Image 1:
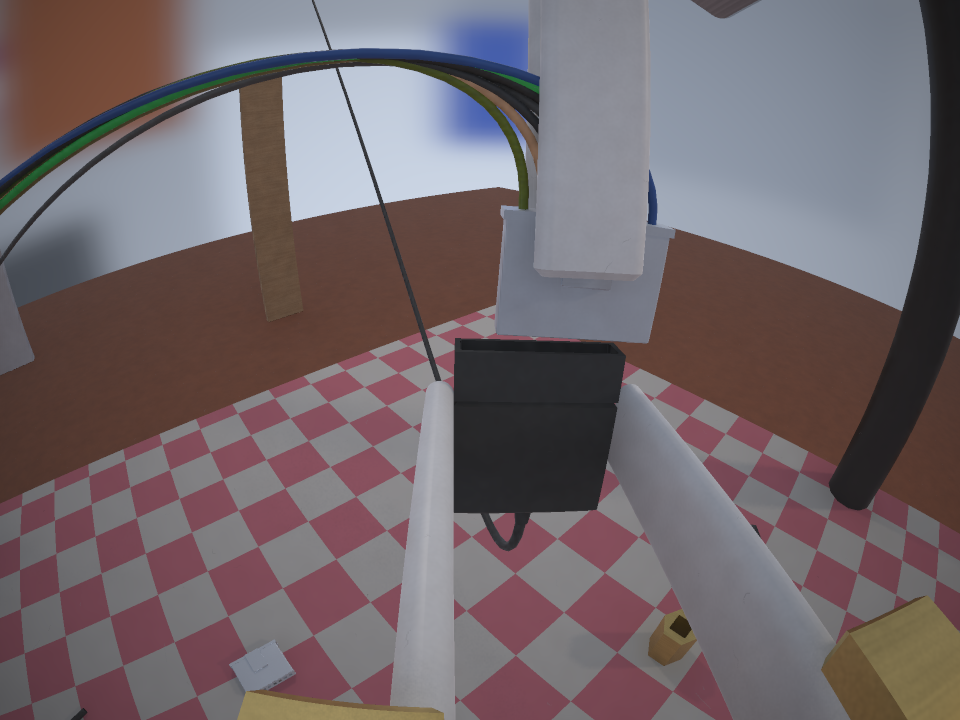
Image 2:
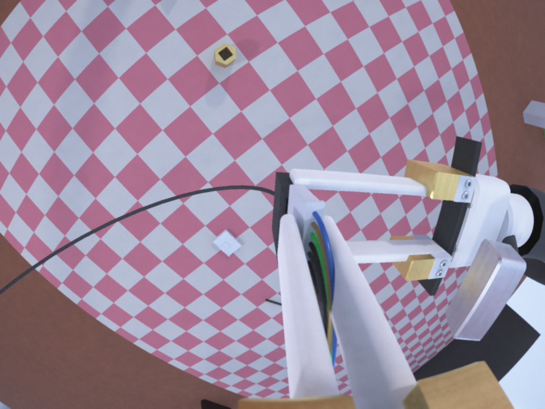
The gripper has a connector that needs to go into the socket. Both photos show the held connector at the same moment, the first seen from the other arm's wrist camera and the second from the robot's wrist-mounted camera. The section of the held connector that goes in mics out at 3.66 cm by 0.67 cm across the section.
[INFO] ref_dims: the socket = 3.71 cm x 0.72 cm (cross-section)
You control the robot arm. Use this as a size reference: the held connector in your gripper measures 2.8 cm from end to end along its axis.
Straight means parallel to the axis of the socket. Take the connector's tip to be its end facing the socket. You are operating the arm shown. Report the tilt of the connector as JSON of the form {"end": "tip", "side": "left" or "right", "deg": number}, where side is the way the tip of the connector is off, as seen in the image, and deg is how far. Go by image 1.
{"end": "tip", "side": "left", "deg": 3}
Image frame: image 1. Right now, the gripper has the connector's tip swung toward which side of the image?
Left
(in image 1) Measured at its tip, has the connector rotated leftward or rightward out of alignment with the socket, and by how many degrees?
Leftward, 3°
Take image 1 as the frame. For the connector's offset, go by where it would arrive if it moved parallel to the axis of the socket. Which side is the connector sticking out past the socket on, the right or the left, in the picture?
right
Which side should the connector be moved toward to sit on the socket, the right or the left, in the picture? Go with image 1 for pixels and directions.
left
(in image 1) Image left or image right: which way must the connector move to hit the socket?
Image left
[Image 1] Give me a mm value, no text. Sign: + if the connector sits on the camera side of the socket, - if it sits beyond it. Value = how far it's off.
-1.5
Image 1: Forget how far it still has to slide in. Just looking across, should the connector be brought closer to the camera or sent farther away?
closer
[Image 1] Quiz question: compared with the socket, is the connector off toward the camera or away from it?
Away from it
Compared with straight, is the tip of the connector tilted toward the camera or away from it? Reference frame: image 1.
The tip is tilted 5° away from the camera.
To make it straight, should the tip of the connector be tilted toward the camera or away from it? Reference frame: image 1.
The tip should be tilted 5° toward the camera.
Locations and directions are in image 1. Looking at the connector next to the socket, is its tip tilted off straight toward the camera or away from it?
Its tip is tilted off away from the camera.
